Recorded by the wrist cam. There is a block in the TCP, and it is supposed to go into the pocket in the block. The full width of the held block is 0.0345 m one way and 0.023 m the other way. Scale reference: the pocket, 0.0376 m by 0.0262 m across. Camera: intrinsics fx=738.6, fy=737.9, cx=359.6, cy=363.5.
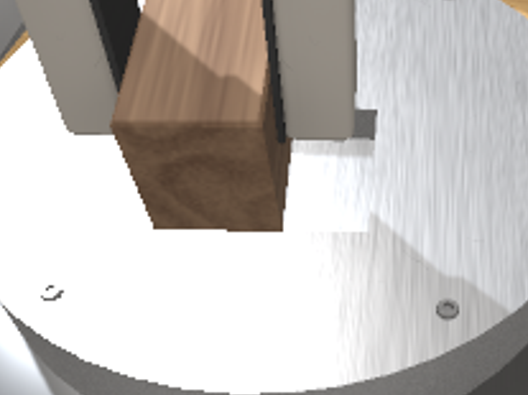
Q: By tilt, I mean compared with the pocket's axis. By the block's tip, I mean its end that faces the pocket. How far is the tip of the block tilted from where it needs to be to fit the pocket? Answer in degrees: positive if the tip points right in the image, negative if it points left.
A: +2°
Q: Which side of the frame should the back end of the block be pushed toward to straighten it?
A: Right
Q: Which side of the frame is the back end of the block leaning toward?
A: Left
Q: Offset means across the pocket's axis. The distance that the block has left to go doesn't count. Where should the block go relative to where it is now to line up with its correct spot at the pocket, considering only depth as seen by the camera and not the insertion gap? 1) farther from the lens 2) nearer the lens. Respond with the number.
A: 1
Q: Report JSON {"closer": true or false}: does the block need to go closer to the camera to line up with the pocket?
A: {"closer": false}
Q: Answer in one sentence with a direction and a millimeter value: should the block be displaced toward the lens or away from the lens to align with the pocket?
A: It should be displaced 11.4 mm away from the lens.
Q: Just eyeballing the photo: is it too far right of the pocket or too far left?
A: It's too far left.
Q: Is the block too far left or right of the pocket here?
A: left
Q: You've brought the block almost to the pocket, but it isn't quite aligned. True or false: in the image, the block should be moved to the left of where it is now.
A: False
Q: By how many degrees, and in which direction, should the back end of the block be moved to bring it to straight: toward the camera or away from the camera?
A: 4°, away from the camera
